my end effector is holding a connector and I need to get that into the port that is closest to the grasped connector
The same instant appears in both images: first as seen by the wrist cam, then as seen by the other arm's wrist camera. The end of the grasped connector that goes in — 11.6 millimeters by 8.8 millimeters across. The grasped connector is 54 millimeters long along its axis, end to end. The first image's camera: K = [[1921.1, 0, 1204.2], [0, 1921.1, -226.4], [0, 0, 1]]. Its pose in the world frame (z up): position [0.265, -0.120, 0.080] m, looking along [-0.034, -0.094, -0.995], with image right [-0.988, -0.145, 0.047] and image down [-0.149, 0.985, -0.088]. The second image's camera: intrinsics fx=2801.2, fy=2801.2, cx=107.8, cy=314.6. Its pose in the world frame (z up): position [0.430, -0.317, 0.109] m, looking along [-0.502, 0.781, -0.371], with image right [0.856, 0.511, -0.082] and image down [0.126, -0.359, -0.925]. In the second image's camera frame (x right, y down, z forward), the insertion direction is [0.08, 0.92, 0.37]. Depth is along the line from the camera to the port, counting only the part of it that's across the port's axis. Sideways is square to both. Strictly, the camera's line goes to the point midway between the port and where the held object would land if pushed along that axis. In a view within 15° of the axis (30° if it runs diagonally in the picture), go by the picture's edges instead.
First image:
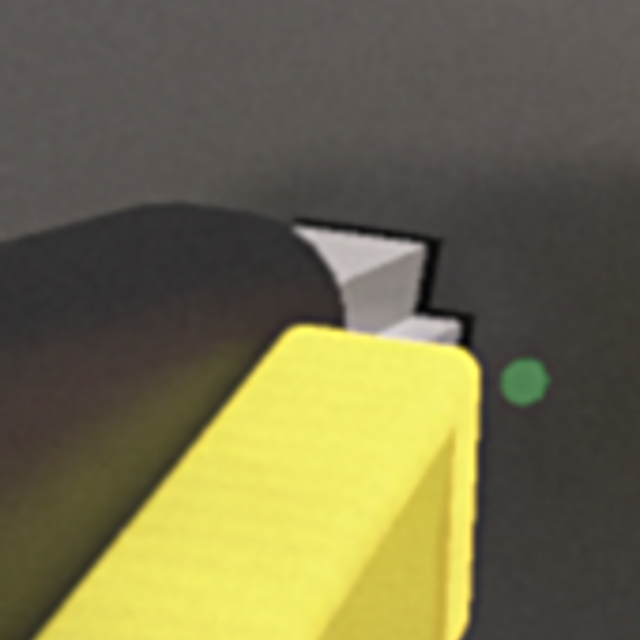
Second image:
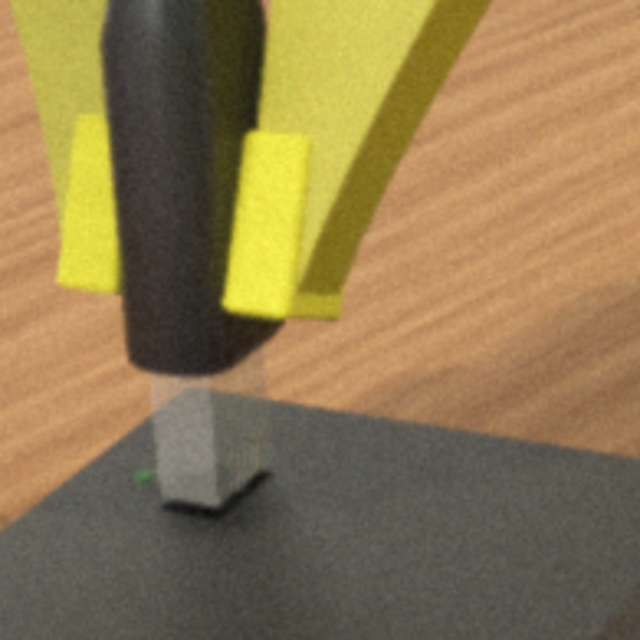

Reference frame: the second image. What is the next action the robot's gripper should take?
It's lined up and straight, so guide it straight in.
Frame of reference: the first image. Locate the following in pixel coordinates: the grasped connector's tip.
(333, 360)
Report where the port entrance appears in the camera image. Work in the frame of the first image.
(345, 355)
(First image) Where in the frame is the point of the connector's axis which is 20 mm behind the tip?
(111, 479)
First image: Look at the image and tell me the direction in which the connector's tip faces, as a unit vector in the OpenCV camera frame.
[-0.05, 0.09, 1.00]
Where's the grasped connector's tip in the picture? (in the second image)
(217, 479)
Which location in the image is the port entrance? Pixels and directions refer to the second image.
(217, 490)
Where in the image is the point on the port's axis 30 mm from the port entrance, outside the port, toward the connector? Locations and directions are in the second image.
(197, 214)
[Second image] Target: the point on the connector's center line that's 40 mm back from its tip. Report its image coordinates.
(189, 104)
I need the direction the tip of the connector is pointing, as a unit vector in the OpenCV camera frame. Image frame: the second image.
[0.08, 0.92, 0.37]
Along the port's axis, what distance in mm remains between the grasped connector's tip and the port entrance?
1.3 mm
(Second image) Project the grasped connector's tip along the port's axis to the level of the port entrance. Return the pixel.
(218, 491)
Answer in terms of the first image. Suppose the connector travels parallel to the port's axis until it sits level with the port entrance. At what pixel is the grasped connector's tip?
(344, 354)
